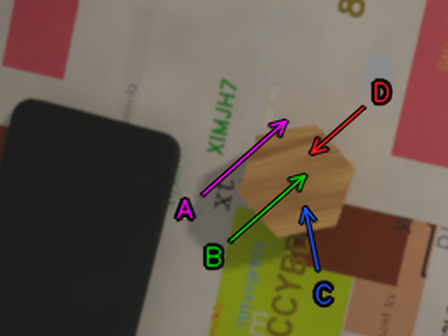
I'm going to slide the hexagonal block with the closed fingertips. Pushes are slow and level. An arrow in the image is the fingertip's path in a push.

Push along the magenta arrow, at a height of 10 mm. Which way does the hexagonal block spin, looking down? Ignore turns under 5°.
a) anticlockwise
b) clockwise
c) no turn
b
